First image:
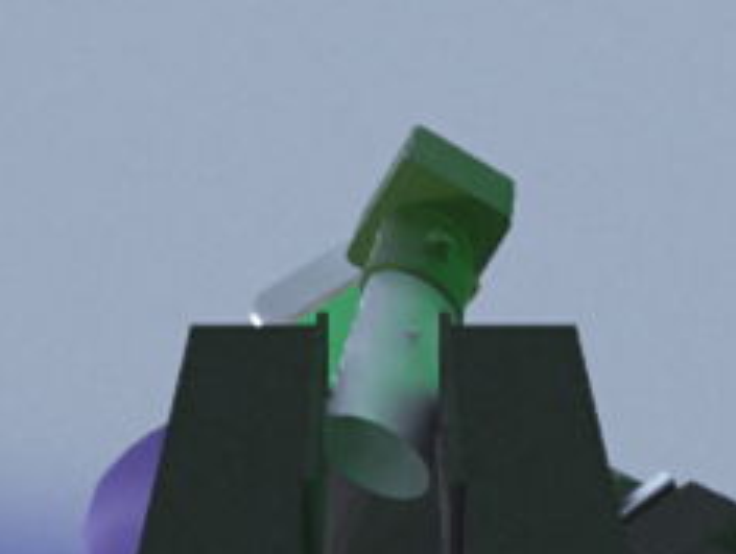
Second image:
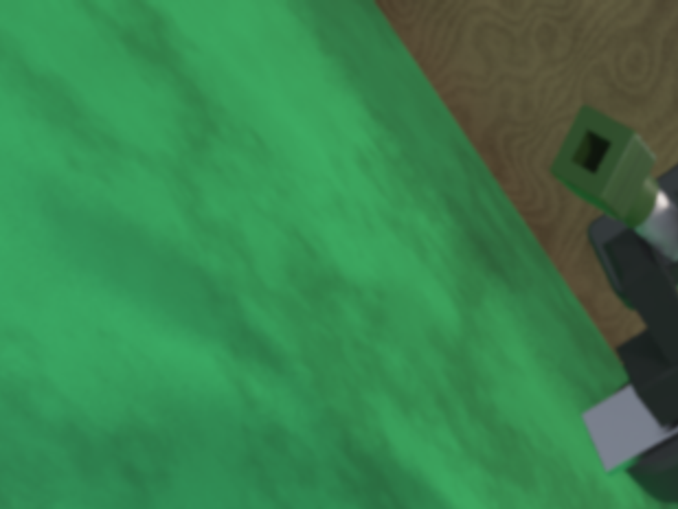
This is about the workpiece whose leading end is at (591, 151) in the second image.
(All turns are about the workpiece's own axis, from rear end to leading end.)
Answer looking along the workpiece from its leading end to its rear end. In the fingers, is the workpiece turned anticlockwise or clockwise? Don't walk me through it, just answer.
Anticlockwise
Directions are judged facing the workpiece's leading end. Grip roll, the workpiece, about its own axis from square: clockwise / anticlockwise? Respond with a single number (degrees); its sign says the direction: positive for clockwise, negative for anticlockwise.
-29.9
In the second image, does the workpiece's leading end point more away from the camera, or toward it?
Toward
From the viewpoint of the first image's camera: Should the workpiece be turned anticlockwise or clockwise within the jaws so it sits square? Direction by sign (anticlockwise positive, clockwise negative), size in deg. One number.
29.9
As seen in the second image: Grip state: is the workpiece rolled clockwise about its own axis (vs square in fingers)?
No
